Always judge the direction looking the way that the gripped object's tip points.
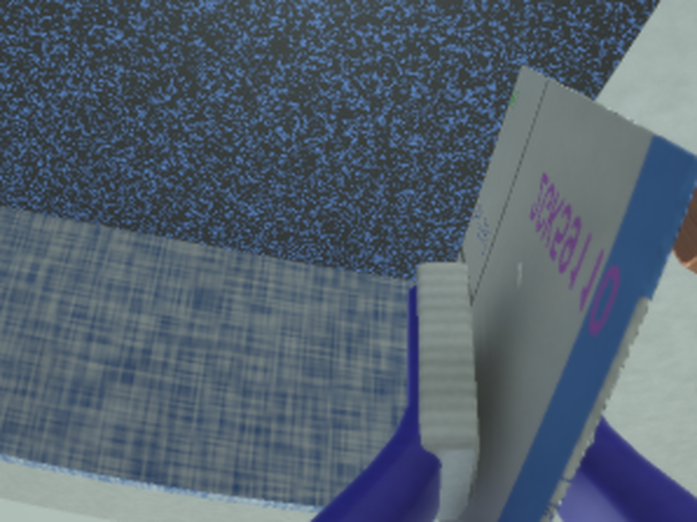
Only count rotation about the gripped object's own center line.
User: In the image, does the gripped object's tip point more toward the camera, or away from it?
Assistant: Away
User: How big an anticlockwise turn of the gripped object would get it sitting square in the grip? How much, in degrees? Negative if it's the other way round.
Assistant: 17
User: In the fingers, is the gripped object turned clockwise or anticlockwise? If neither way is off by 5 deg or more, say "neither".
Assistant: Clockwise
